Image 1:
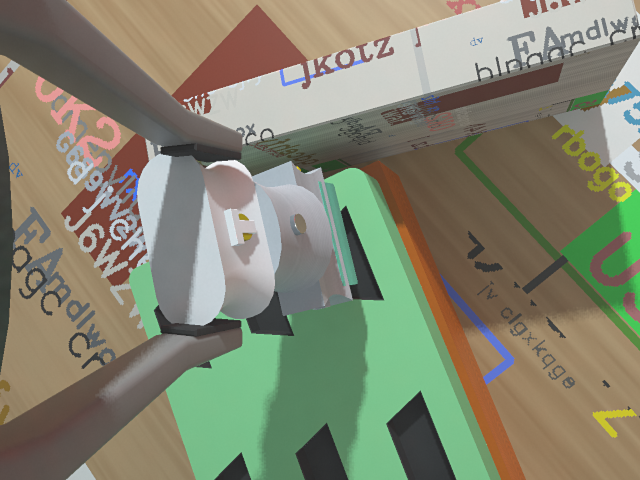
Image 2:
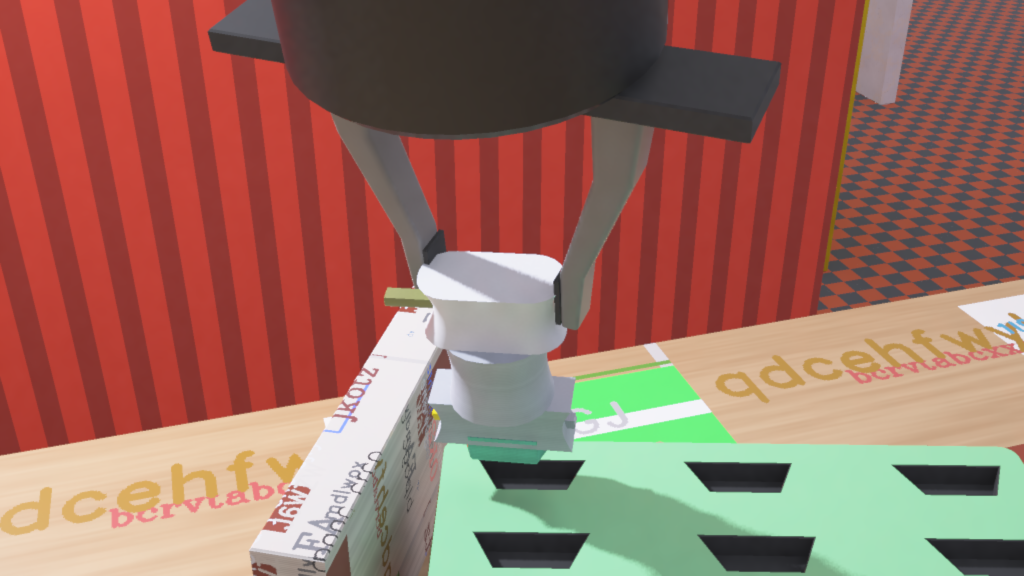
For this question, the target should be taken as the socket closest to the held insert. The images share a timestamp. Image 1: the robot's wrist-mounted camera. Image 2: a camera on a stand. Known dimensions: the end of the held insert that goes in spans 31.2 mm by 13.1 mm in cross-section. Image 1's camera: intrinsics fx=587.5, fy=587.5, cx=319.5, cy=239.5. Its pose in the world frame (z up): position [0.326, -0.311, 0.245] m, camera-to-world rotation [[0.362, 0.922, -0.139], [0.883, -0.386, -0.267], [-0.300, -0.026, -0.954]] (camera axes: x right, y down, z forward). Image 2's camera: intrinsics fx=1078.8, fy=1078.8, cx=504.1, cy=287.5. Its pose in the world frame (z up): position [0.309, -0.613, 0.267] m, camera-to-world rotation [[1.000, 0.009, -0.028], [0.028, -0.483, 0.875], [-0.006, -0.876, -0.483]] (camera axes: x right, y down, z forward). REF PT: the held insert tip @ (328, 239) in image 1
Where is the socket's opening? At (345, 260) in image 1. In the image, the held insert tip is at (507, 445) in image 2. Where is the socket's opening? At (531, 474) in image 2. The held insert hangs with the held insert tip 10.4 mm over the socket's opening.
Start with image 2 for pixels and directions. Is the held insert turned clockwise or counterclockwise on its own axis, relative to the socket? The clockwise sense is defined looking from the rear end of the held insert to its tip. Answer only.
Clockwise
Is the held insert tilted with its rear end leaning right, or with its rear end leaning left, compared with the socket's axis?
Left
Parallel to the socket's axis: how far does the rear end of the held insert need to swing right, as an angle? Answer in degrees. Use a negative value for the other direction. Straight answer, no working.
3
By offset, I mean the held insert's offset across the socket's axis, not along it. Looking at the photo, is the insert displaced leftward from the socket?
Yes
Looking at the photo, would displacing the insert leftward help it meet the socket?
No
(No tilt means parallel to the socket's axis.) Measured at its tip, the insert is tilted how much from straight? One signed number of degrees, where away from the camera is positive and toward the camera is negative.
+12°
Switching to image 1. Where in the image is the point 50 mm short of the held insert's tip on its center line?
(225, 238)
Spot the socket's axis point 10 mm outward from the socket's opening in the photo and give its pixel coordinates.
(336, 260)
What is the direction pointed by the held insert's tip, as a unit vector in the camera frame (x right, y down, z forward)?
[0.49, 0.00, 0.87]
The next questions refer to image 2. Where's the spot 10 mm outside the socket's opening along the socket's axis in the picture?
(532, 447)
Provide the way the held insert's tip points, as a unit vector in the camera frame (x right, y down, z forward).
[0.07, 0.76, 0.65]
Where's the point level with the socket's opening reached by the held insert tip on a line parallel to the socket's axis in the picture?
(507, 473)
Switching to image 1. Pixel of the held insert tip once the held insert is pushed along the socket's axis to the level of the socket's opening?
(337, 239)
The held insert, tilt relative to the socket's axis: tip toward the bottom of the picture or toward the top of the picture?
Up
